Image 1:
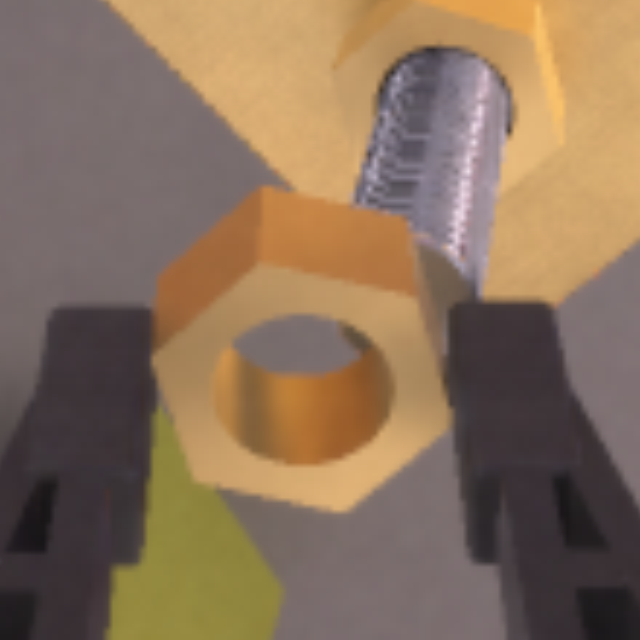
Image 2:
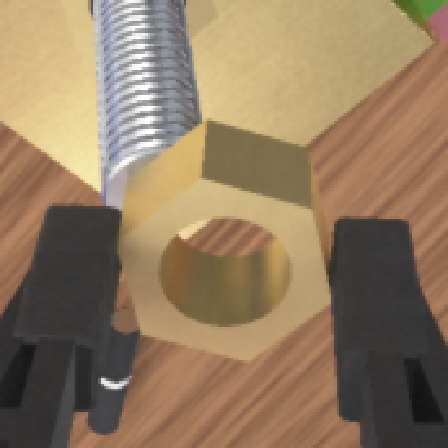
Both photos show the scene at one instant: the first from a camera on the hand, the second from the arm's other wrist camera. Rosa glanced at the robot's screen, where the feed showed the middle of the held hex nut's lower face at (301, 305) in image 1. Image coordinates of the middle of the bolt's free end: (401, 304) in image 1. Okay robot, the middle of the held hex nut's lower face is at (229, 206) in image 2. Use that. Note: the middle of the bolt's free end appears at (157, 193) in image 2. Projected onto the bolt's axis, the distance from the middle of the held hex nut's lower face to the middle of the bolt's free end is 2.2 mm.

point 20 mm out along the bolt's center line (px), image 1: (368, 454)
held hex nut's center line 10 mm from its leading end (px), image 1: (302, 389)
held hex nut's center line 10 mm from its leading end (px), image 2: (225, 271)
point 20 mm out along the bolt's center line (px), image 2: (173, 349)
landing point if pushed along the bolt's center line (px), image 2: (226, 191)
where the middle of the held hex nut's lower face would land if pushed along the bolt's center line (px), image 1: (305, 291)
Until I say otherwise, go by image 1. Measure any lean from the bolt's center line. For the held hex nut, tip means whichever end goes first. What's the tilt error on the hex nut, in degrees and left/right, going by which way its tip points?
11° left
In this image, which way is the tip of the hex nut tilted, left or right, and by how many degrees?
Left, 11 degrees
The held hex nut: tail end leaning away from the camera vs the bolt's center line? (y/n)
yes
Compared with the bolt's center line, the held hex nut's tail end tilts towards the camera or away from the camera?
away
